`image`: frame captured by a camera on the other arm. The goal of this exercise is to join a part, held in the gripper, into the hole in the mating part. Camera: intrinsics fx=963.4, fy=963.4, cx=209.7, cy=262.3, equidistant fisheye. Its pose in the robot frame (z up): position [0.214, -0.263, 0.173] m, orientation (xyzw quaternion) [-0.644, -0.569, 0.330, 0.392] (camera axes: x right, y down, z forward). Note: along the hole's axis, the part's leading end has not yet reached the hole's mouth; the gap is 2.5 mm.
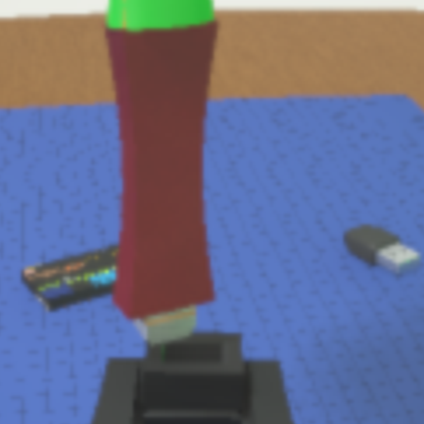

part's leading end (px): (164, 335)
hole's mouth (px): (193, 351)
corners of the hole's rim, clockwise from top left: (164, 340), (223, 341), (224, 362), (163, 361)
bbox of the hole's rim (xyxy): [163, 340, 224, 362]
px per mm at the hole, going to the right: 7.1
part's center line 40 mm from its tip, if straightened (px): (165, 57)
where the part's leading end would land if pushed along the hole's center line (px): (164, 350)
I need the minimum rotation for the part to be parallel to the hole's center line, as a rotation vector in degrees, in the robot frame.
[0, 2, 0]
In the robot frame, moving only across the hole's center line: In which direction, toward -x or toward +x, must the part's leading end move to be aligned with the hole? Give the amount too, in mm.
+x, 0.8 mm
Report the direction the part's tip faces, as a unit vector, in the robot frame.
[0.05, 0.01, -1.00]
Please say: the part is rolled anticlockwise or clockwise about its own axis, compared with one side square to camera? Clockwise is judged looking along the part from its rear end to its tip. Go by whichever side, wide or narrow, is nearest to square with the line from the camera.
anticlockwise
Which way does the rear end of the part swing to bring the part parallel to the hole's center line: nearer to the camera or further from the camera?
nearer
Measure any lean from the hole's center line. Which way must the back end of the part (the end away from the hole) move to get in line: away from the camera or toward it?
Toward it
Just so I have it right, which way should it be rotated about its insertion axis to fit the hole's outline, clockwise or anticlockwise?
Clockwise
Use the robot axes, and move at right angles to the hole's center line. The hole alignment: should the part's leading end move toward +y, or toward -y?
+y
